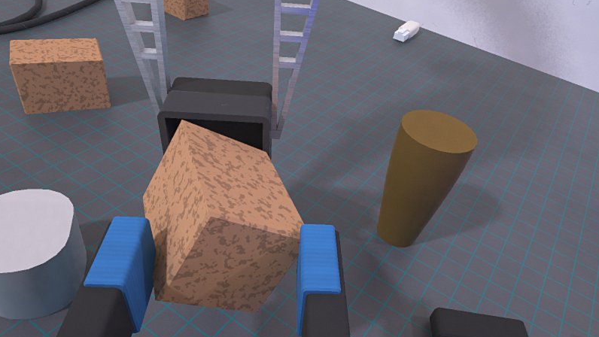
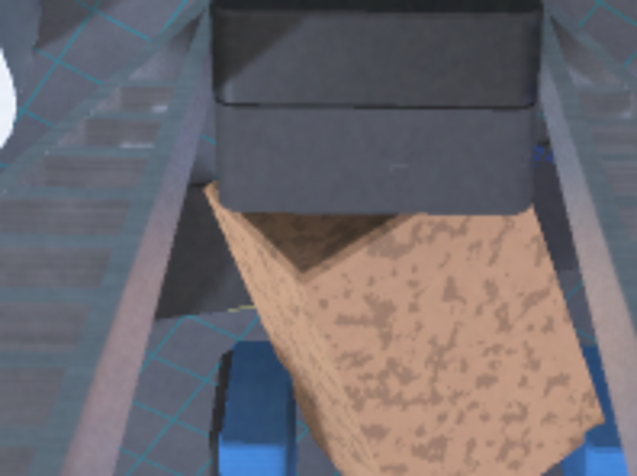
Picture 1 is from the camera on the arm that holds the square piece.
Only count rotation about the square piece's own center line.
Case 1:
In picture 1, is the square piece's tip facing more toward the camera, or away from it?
away

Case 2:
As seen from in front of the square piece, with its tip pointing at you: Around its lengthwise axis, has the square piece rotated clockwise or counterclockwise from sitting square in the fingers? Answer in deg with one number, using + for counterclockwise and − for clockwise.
30
